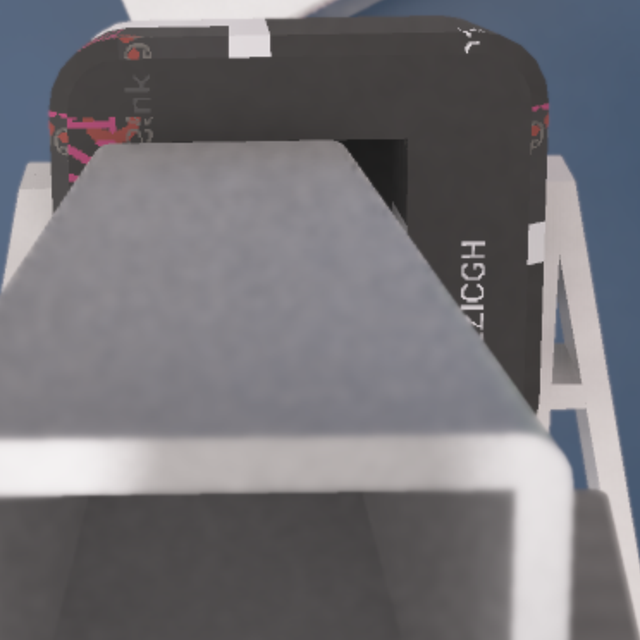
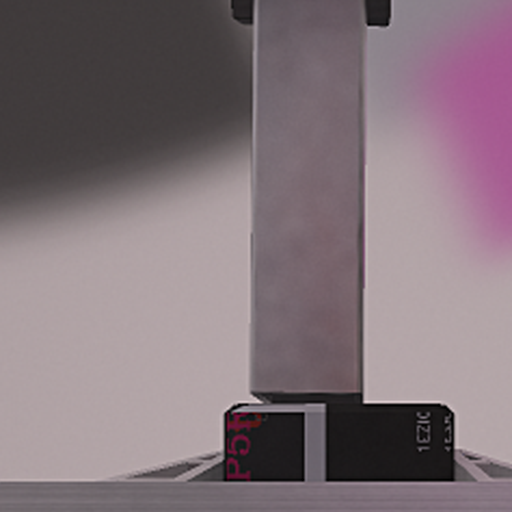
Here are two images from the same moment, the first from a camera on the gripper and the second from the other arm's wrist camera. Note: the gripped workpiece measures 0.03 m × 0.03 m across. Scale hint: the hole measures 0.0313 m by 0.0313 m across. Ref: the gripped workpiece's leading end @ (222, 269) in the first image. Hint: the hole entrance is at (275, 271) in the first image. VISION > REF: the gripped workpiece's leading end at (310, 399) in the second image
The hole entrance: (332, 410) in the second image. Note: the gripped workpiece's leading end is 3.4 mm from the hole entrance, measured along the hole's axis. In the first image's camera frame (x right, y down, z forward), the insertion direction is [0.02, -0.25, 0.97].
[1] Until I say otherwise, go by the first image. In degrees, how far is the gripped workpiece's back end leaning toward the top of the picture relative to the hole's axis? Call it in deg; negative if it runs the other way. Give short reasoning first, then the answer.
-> Tip at (222, 269)
50 mm back along its center line: (223, 360)
If it were straight, that would be at (218, 372)
The difference has a component of 12.2 px toward the top of the picture
At about 10.69 px/mm, that's 12.2 / 10.69 = 1.1 mm
Its back end leans asin(1.1 / 50) = 1° that way, so its tip points toward the bottom of the picture
So: +1
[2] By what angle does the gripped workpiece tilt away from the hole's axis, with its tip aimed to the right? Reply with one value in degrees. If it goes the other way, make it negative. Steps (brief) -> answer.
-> Tip at (222, 269)
50 mm back along its center line: (223, 360)
If it were straight, that would be at (218, 372)
The difference has a component of 4.5 px to the right
At about 11.02 px/mm, that's 4.5 / 11.02 = 0.4 mm
Its back end leans asin(0.4 / 50) = 0° that way
So: 0
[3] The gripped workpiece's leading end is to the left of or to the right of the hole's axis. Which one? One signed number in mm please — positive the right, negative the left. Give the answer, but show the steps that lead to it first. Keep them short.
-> Tip at (222, 269), hole at (275, 271)
Gap along the axis ≈ 3.4 mm
Pushed straight in, it lands at (222, 264)
Its miss has a component of 53.1 px to the left
Scale that way ≈ 8.35 px/mm
Offset = 53.1 / 8.35 = 6.4 mm
So: -6.4
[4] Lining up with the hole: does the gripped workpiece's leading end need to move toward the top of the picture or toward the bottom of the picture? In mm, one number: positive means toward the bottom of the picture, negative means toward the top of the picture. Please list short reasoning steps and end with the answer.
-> Tip at (222, 269), hole at (275, 271)
Gap along the axis ≈ 3.4 mm
Pushed straight in, it lands at (222, 264)
Its miss has a component of 7.2 px toward the top of the picture
Scale that way ≈ 8.21 px/mm
Offset = 7.2 / 8.21 = 0.9 mm
So: +0.9
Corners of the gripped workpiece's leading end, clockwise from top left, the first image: (91, 144), (349, 139), (349, 391), (98, 394)
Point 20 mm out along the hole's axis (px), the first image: (279, 306)
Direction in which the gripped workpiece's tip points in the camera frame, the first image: [0.02, -0.23, 0.97]
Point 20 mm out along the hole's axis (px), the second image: (332, 339)
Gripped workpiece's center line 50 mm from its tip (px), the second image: (312, 223)
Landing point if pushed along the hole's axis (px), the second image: (310, 411)
